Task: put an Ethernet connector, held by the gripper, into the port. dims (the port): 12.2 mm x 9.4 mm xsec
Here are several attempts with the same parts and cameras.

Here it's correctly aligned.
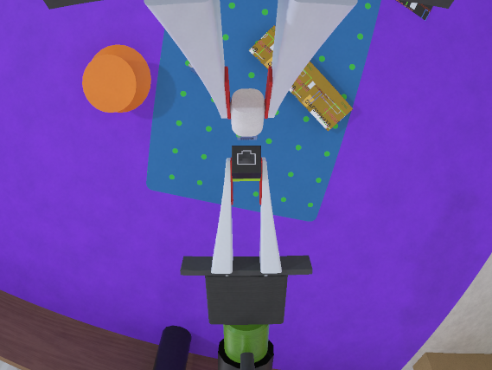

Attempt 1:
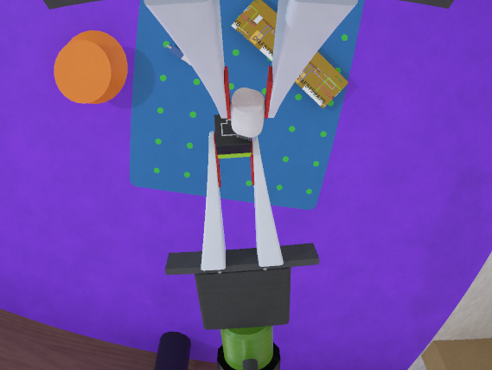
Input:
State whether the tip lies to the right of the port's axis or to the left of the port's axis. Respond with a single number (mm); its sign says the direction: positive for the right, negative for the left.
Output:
8.6
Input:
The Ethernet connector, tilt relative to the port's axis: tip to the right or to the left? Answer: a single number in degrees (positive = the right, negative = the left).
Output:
0
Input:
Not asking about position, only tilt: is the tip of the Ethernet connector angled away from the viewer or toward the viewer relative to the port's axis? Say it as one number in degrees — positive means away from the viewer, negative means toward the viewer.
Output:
0
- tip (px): (247, 134)
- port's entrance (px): (232, 128)

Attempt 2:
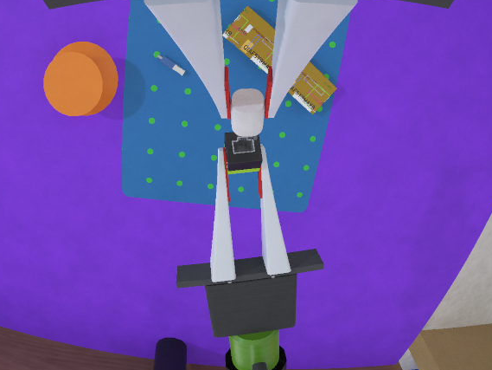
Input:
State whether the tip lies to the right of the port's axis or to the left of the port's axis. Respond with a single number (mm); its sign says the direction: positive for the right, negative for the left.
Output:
1.0
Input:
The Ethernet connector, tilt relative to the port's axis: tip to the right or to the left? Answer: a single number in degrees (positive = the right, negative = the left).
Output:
3
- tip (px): (247, 134)
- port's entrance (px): (243, 146)

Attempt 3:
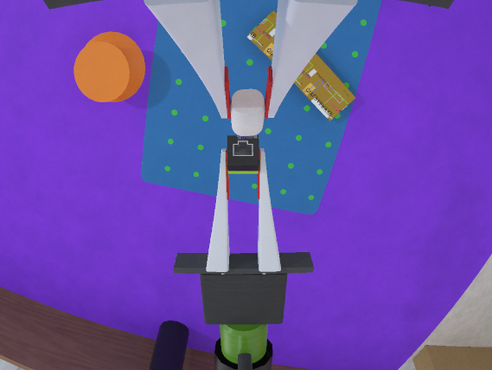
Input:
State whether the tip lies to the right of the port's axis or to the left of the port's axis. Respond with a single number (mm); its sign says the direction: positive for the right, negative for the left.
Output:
2.5
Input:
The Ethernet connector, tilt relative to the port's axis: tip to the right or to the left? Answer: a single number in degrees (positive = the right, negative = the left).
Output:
0
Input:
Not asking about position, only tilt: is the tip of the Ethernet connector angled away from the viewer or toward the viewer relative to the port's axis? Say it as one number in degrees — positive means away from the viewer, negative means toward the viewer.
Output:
0
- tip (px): (247, 133)
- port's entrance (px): (242, 149)

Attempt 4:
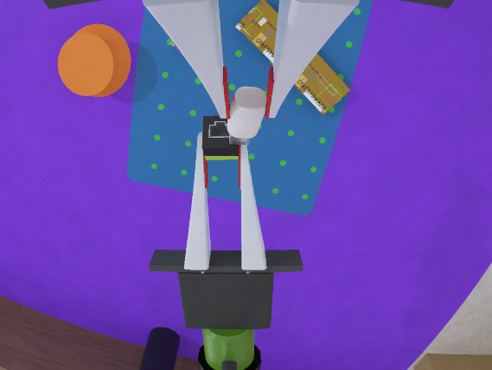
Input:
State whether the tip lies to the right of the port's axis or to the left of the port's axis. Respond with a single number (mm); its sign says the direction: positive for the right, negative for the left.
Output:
10.6
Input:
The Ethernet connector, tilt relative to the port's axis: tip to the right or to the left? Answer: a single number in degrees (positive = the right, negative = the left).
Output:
-9
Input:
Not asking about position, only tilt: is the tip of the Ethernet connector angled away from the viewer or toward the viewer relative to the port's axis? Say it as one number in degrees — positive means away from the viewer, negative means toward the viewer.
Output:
-6
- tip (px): (238, 139)
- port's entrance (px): (220, 131)

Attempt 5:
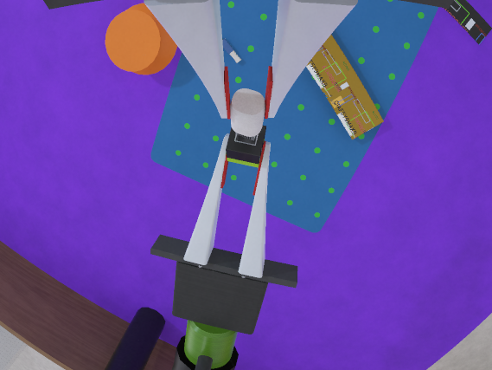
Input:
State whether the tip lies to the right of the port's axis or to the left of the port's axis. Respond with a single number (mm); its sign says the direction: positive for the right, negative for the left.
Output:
-0.1
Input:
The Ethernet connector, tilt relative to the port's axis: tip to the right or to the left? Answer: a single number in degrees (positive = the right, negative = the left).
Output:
-1
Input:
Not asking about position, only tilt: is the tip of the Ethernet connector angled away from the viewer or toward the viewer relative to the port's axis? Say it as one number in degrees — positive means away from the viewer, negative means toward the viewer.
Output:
2
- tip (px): (246, 132)
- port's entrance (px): (246, 137)

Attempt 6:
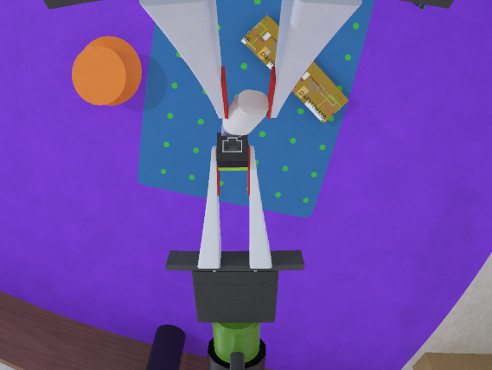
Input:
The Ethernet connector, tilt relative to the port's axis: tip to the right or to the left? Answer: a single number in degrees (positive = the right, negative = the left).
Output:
-16
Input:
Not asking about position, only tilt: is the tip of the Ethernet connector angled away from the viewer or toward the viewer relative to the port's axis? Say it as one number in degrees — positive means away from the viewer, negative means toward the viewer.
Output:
5
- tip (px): (230, 131)
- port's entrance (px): (232, 146)

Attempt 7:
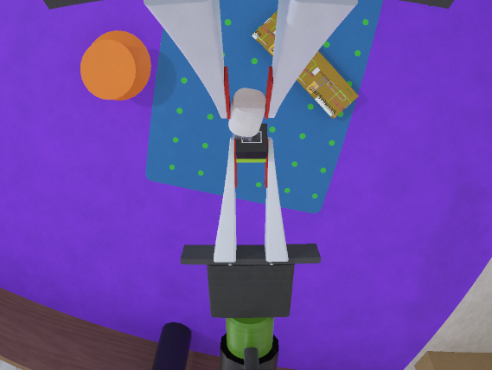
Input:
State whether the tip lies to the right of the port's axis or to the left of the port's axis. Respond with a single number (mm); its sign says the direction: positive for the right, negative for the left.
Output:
-6.1
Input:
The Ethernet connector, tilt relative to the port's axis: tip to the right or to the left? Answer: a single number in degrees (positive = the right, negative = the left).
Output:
-5
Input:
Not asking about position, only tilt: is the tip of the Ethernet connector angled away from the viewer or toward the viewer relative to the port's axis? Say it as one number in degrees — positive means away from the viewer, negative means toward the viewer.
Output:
0
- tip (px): (242, 134)
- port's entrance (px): (251, 137)
